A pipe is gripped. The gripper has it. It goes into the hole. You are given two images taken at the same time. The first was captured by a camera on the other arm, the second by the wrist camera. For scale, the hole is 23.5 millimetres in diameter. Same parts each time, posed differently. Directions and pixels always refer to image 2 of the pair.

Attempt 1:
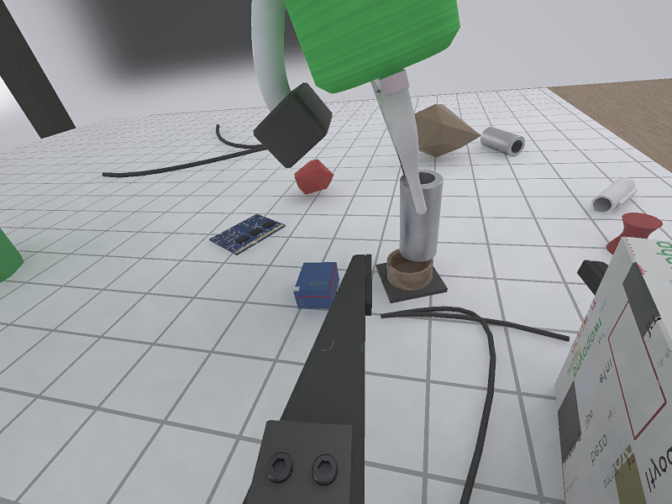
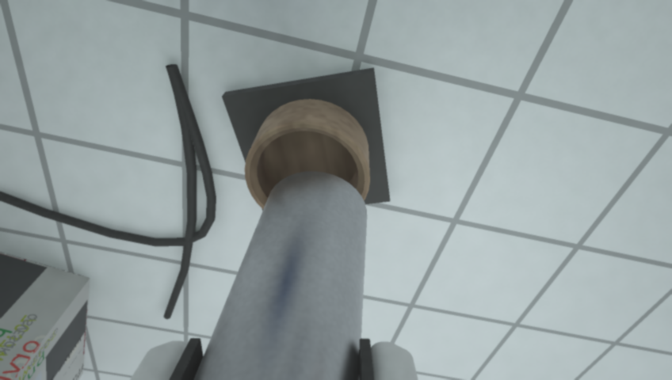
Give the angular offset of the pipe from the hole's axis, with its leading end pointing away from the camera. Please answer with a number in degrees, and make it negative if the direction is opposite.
-1

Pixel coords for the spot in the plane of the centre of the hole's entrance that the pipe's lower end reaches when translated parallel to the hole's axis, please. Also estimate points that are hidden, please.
(318, 200)

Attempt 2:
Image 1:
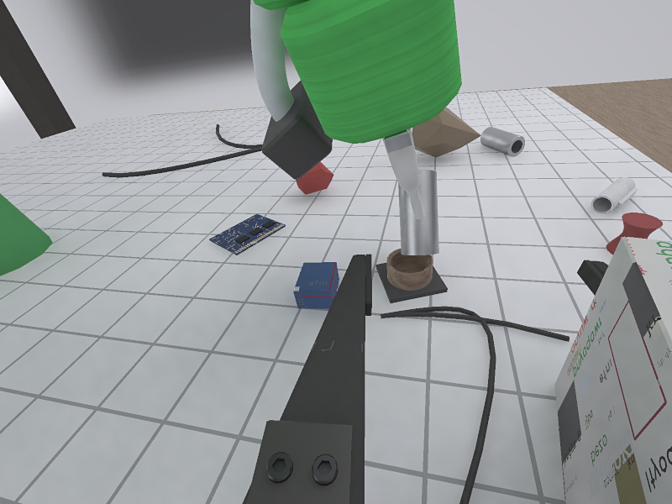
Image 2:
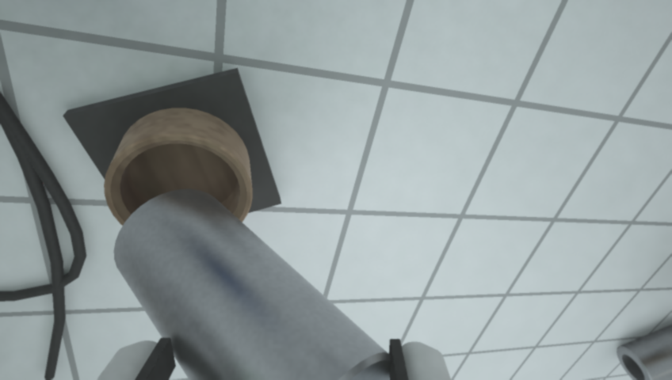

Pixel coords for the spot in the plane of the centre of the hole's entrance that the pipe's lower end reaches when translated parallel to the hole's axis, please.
(177, 221)

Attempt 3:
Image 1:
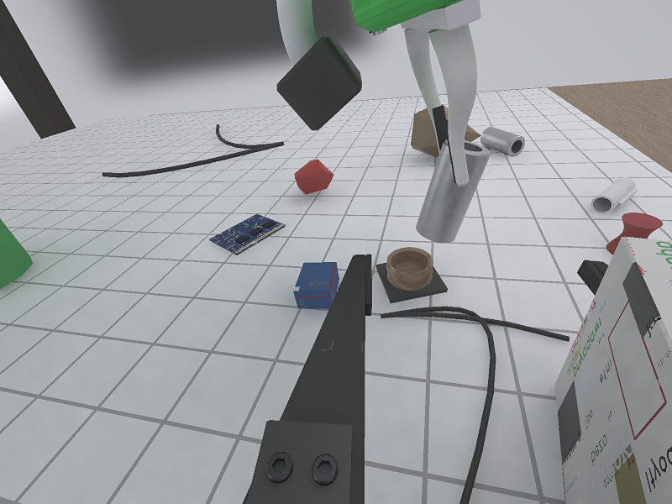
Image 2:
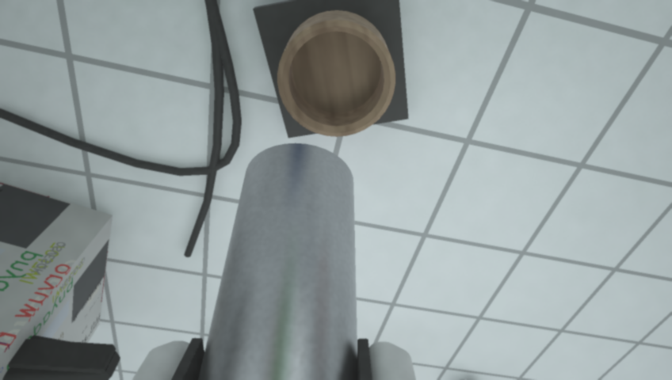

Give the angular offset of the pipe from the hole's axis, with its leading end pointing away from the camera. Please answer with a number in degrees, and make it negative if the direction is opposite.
-15

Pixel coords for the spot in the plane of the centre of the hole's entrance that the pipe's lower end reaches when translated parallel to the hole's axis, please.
(307, 134)

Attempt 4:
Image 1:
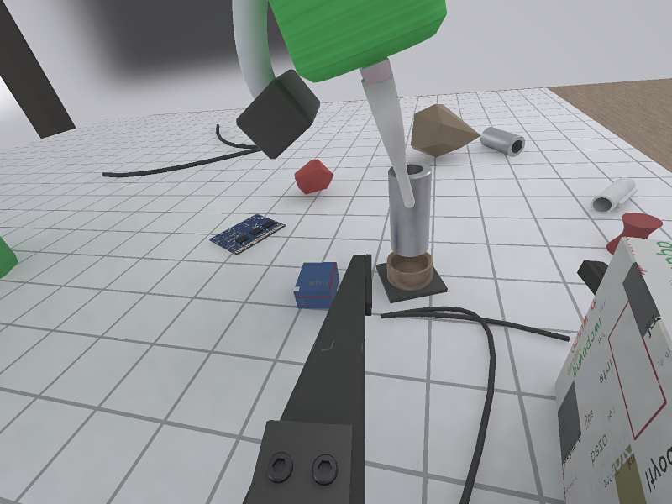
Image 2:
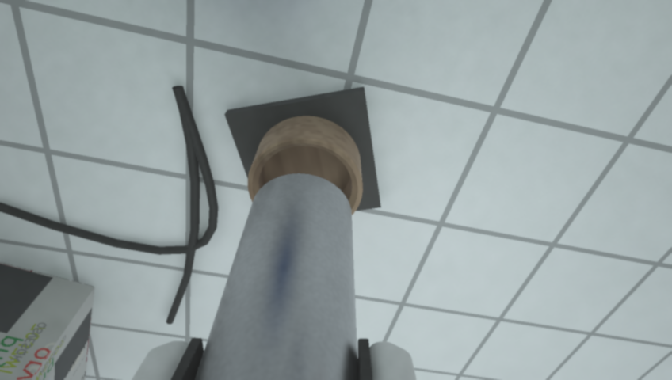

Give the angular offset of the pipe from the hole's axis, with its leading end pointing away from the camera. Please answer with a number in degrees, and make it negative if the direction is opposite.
0

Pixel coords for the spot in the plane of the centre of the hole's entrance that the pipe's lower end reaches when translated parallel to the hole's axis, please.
(305, 190)
